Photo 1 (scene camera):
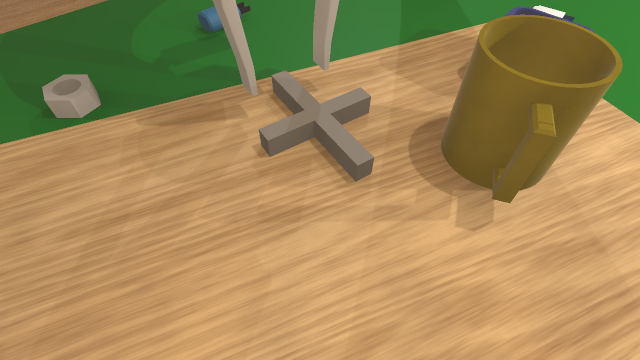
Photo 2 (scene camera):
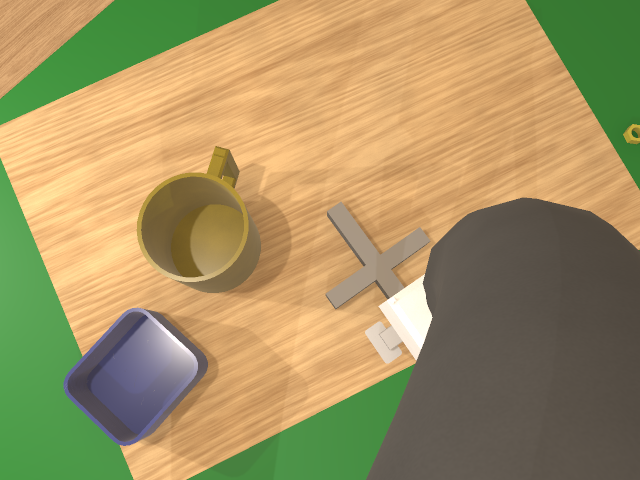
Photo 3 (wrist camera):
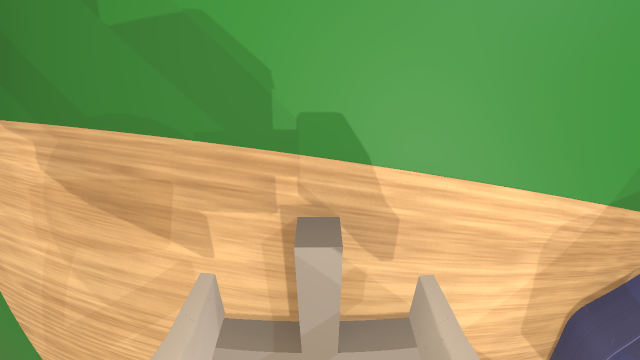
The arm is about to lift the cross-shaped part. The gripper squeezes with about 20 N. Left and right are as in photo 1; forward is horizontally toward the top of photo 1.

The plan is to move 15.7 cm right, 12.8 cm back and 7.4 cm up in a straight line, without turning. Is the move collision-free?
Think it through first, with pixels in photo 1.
Path of the gripper's tip: (286, 76) to (553, 100)
Height above the table: 2.6 cm to 10.0 cm
After 13.0 cm, a finger hits the mug at (479, 42).
Answer: No.
